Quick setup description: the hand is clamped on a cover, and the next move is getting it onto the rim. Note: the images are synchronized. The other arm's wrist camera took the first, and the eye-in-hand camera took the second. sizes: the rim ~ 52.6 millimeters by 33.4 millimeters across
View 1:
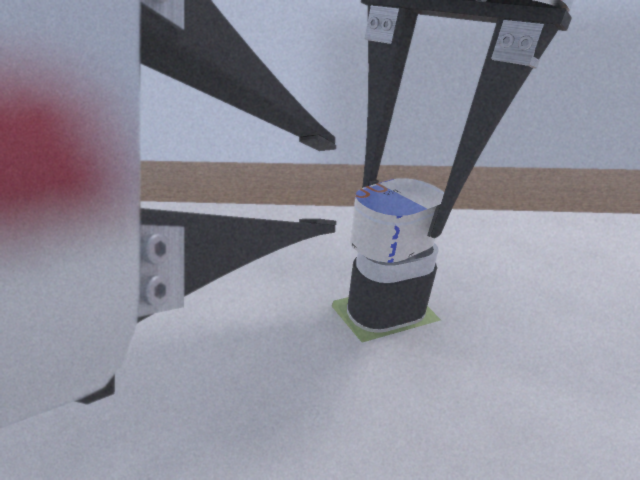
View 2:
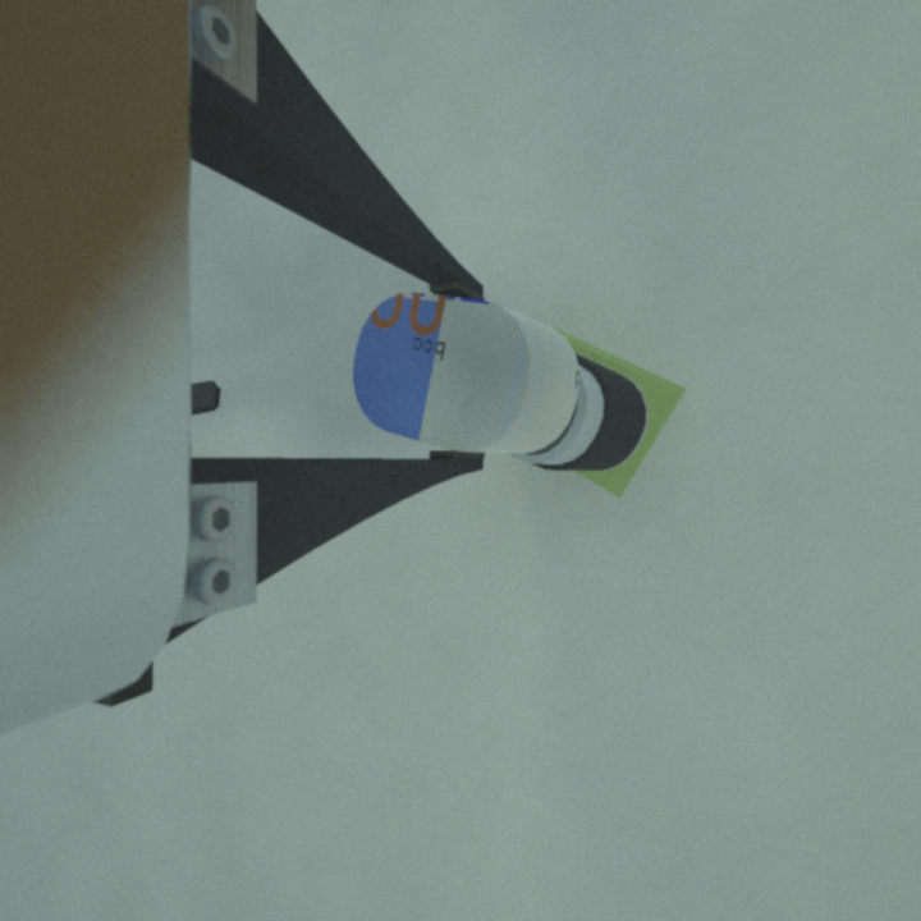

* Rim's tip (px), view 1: (398, 247)
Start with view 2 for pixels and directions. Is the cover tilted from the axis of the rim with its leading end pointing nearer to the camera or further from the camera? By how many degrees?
0°
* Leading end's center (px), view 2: (491, 381)
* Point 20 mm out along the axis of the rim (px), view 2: (475, 387)
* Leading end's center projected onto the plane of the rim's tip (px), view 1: (391, 247)
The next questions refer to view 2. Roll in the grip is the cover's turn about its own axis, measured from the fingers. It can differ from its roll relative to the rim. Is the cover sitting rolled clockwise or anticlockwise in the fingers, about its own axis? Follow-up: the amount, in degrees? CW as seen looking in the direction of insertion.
Clockwise, 14°
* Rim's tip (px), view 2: (510, 394)
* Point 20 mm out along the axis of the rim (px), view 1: (404, 219)
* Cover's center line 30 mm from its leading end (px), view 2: (433, 369)
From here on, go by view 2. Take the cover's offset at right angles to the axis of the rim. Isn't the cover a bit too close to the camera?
No
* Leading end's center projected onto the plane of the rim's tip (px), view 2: (501, 384)
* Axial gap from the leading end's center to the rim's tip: 5.9 mm
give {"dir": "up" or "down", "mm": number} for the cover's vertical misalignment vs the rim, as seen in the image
{"dir": "up", "mm": 2.5}
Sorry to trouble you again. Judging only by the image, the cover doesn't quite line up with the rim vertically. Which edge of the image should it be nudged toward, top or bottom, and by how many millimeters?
Bottom, 2.5 mm
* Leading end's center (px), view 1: (392, 239)
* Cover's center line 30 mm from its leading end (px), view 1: (401, 196)
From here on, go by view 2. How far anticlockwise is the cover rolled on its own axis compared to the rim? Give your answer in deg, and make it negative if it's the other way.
15
